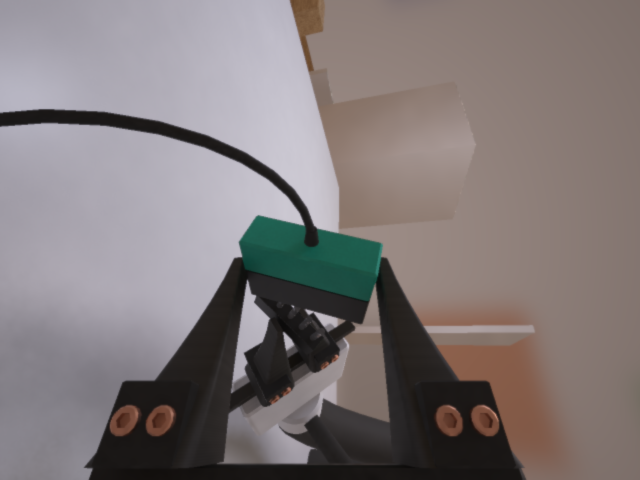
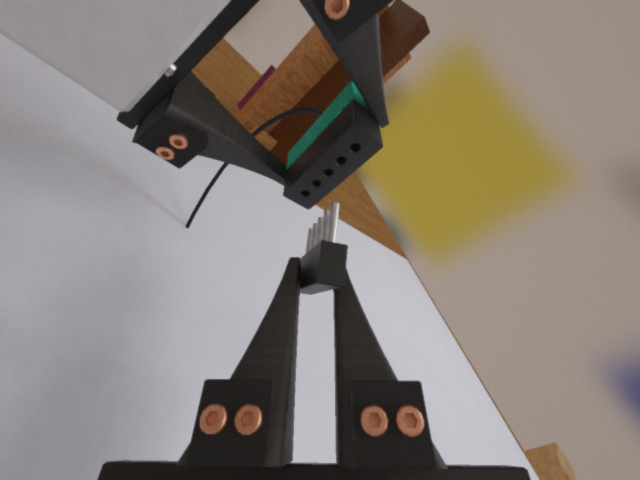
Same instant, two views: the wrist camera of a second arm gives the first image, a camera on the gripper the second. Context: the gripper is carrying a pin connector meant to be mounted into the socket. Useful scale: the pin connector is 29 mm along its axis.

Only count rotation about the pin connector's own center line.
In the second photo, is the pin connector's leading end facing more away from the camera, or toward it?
away
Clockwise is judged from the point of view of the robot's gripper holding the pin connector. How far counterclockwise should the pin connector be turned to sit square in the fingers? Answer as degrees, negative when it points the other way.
17
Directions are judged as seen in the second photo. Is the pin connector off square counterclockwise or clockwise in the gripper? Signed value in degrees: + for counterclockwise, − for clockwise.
-17
